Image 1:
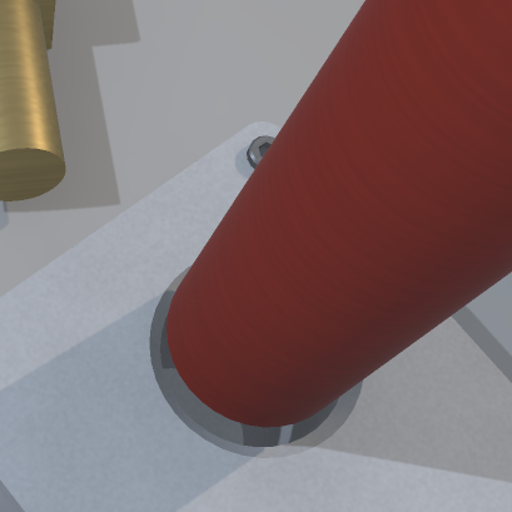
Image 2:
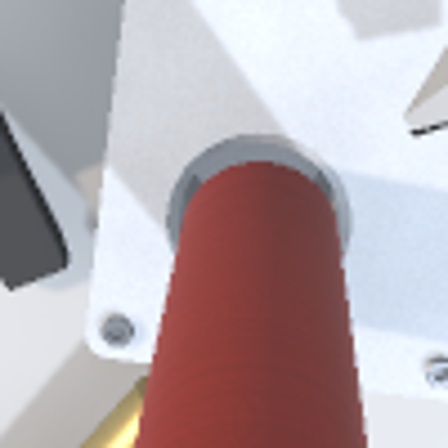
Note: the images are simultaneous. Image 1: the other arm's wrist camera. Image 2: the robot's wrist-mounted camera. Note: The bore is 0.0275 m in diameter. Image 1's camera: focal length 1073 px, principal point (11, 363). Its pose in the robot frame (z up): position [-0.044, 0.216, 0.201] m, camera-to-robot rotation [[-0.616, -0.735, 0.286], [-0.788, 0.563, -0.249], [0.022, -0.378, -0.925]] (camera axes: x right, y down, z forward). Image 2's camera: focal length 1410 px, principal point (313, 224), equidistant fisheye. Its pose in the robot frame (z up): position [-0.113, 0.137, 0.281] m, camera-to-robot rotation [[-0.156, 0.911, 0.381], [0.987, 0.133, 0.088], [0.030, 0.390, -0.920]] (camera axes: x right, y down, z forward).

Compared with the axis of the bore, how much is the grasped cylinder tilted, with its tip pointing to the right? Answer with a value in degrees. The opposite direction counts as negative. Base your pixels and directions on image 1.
-1
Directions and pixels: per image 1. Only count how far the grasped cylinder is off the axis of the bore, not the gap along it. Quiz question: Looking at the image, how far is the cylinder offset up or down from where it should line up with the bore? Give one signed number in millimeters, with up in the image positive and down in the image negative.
+0.8 mm
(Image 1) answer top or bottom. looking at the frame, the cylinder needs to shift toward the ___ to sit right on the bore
bottom
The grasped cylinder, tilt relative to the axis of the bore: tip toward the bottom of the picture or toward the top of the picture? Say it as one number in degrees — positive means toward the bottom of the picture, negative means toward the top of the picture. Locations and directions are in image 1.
1
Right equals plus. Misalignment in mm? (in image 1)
-1.0 mm
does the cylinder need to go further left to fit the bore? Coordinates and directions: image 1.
no
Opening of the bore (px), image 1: (257, 350)
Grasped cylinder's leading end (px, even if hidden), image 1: (256, 338)
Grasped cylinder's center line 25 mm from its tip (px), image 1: (323, 268)
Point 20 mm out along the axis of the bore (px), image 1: (306, 301)
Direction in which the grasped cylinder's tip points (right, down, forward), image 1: [-0.10, 0.31, 0.94]
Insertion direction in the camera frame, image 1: [-0.09, 0.30, 0.95]
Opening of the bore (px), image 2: (259, 223)
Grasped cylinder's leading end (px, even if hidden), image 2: (260, 235)
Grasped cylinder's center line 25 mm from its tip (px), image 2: (257, 285)
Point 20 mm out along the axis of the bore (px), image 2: (260, 261)
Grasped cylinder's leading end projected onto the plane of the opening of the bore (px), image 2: (259, 230)
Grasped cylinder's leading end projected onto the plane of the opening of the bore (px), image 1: (250, 345)
